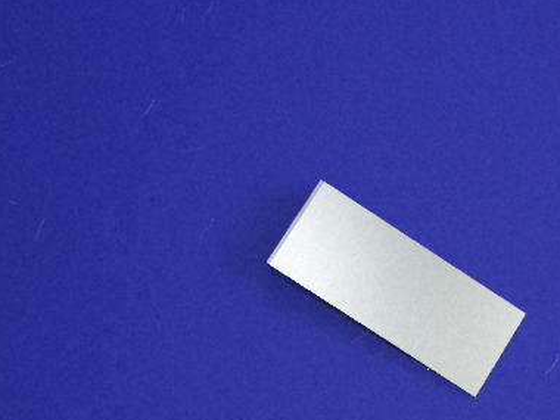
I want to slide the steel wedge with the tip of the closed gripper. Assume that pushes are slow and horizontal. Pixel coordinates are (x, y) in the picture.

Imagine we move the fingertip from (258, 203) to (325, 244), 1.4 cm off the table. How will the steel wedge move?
It slides along with almost no turn.
